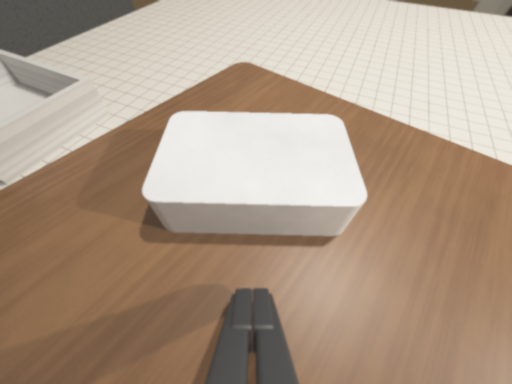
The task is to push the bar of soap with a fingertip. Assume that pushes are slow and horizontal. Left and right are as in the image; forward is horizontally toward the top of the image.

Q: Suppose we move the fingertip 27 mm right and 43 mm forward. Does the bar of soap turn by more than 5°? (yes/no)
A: yes

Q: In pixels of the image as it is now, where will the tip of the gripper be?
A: (307, 205)

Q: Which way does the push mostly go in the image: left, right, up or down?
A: up

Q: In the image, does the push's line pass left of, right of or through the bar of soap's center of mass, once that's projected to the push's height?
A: Right of it
